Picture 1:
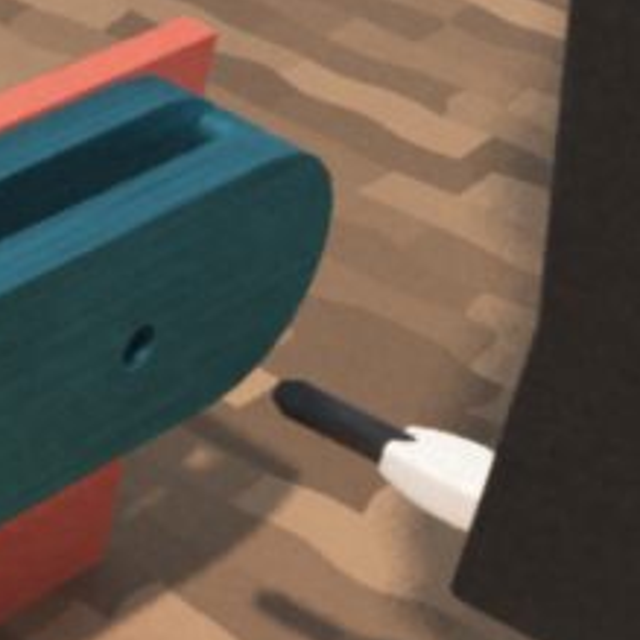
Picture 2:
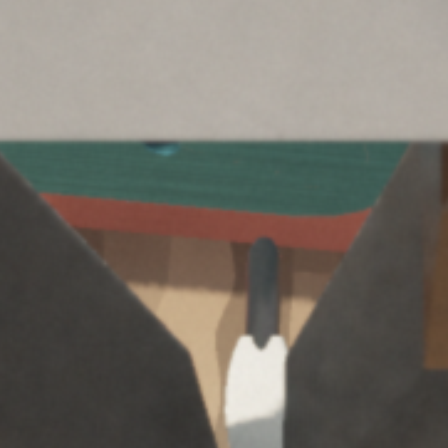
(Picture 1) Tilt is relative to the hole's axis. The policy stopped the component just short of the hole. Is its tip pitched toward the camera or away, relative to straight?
Its tip is pitched toward the camera.
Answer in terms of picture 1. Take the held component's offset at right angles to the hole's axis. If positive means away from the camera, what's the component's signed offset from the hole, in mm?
+13.4 mm
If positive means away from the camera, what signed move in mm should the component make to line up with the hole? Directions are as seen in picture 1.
-13.4 mm
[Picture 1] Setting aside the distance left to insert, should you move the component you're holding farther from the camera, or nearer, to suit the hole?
Nearer
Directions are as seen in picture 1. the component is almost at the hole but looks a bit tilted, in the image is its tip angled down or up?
its tip is angled down.
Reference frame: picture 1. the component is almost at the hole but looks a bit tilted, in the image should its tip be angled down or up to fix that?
its tip should be angled up.
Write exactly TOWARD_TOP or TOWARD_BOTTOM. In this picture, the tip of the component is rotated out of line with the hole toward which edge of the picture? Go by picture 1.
TOWARD_BOTTOM
